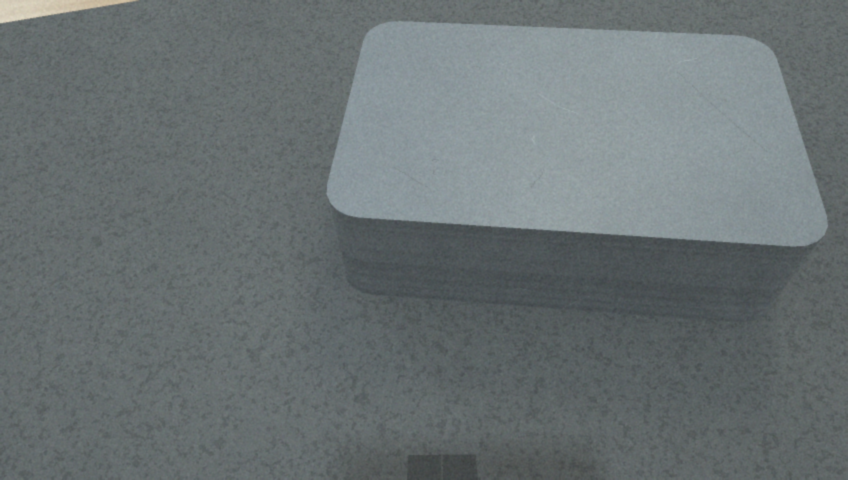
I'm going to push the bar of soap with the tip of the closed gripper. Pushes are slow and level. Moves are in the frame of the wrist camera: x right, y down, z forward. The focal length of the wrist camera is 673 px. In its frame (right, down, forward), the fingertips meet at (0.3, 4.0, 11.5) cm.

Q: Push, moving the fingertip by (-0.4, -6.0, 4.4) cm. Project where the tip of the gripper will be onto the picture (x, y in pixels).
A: (421, 157)

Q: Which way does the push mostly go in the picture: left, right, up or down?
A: up

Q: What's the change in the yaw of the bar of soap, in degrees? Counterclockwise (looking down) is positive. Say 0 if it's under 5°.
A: -31

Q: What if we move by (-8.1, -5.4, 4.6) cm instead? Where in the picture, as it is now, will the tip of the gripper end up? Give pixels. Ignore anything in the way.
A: (98, 181)
